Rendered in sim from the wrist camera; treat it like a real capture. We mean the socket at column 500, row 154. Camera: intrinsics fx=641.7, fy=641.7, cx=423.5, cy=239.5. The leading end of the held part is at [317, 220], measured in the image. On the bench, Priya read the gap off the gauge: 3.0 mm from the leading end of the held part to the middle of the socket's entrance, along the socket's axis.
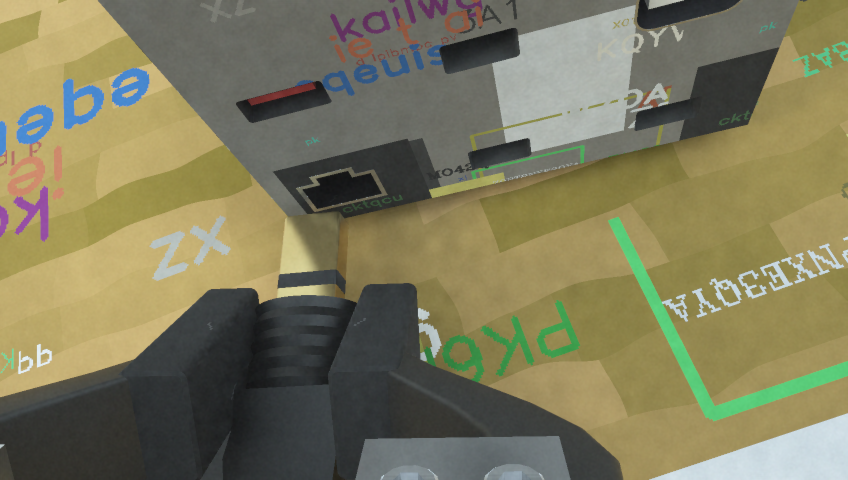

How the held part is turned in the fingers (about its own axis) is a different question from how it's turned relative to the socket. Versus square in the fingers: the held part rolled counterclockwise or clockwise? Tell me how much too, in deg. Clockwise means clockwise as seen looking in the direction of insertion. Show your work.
Across its tip, its midline runs from [291, 223] to [343, 218]
Square in the fingers, that would run from [290, 221] to [344, 219]
So it's rolled about 7° counterclockwise
Answer: counterclockwise, 7 degrees
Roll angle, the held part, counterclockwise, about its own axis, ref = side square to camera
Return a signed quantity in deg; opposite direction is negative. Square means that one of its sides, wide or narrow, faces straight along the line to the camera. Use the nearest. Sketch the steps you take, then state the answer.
Across its tip, its midline runs from [291, 223] to [343, 218]
Square to the camera, that would run from [289, 218] to [345, 223]
So it's rolled about 22° counterclockwise
Answer: 22
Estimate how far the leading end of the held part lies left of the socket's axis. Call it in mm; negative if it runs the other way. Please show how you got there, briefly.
Tip at [317, 220], socket at [500, 154]
Gap along the axis ≈ 3.0 mm
Pushed straight in, it lands at [316, 206]
Its miss has a component of 189.2 px left
Scale that way ≈ 5.7 px/mm
Offset = 189.2 / 5.7 = 33.2 mm
Answer: 33.2
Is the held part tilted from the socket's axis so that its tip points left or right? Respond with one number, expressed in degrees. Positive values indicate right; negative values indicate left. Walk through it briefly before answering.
Tip at [317, 220]
30 mm back along its center line: [303, 388]
If it were straight, that would be at [329, 386]
The difference has a component of 26.2 px left
At about 6.37 px/mm, that's 26.2 / 6.37 = 4.1 mm
Its tail end leans asin(4.1 / 30) = 8° that way, so its tip points right
Answer: 8
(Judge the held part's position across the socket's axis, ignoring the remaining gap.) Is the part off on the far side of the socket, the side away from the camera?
Yes
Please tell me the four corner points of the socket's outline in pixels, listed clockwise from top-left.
[467, 152], [529, 137], [531, 155], [472, 169]
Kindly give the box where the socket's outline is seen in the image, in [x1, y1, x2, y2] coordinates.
[467, 137, 531, 169]
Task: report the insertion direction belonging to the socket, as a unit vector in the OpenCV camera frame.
[-0.14, -0.88, 0.45]
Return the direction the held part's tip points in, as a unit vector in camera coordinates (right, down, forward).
[0.00, -0.89, 0.45]
